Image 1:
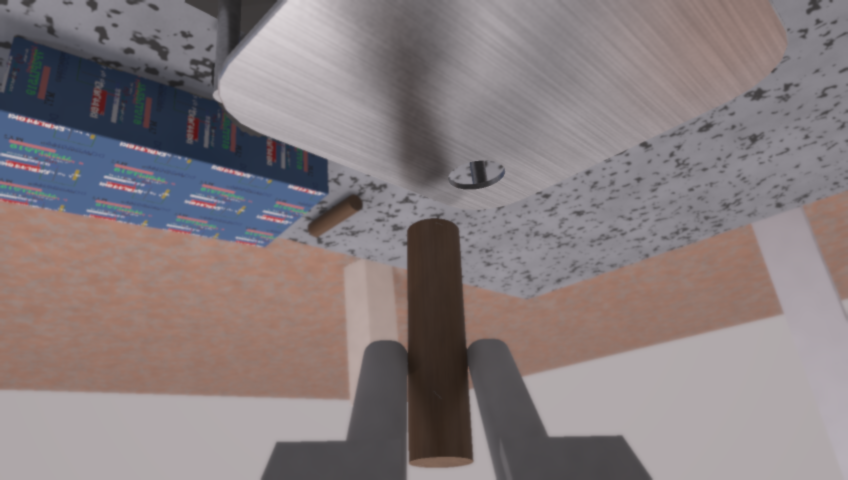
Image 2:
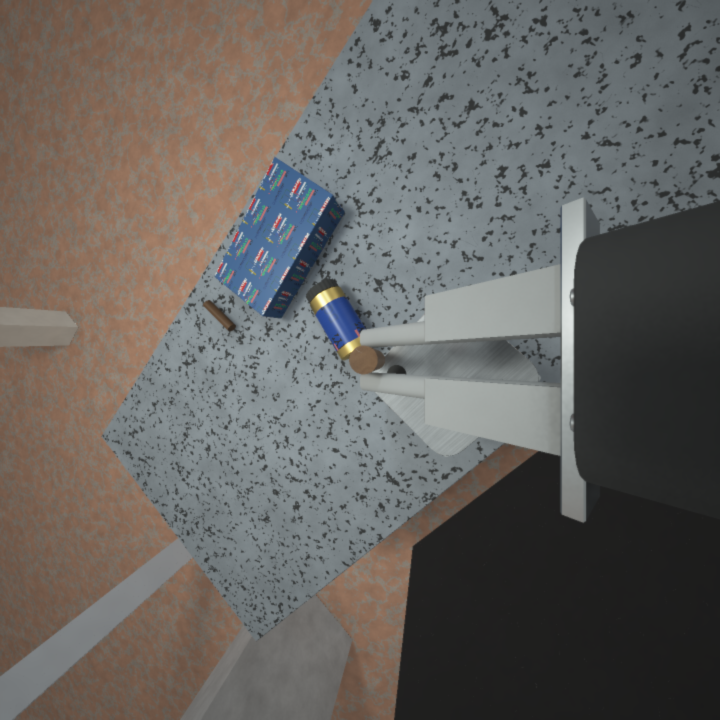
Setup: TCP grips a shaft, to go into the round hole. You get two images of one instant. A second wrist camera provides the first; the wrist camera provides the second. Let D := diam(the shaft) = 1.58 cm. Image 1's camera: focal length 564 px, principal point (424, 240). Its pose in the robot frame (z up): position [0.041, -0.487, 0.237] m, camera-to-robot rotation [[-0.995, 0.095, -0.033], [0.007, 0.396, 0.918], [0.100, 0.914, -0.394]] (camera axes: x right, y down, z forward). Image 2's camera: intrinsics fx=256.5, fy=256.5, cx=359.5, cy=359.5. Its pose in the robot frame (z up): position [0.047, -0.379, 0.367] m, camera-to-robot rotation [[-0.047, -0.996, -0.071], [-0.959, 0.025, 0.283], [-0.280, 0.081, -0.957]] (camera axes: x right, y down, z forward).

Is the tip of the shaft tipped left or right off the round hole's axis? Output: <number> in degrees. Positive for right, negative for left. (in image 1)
4

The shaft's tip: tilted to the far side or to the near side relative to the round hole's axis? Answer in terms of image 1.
far side

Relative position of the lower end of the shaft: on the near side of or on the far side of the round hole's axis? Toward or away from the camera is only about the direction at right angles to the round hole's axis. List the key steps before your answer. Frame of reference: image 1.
Tip at (433, 232), round hole at (476, 175)
Gap along the axis ≈ 9.4 mm
Pushed straight in, it lands at (429, 204)
Its miss has a component of 21.8 px to the far side
Scale that way ≈ 1.59 px/mm
Offset = 21.8 / 1.59 = 13.7 mm
Answer: far side

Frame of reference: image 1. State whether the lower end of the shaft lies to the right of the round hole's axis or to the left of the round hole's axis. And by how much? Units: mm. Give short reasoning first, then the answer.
Tip at (433, 232), round hole at (476, 175)
Gap along the axis ≈ 9.4 mm
Pushed straight in, it lands at (429, 204)
Its miss has a component of 50.2 px left
Scale that way ≈ 3.41 px/mm
Offset = 50.2 / 3.41 = 14.7 mm
Answer: left, 14.7 mm
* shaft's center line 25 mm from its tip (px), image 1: (435, 309)
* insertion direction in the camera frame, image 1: [-0.10, -0.91, 0.39]
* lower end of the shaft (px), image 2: (375, 359)
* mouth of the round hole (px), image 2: (396, 374)
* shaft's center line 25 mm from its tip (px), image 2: (371, 359)
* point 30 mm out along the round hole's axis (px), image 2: (390, 380)
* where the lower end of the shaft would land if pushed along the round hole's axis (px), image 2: (377, 359)

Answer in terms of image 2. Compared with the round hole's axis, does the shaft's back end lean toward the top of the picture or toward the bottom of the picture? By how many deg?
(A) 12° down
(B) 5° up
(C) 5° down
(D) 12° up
B

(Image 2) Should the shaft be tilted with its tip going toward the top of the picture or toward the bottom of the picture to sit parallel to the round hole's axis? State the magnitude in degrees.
up, 5°
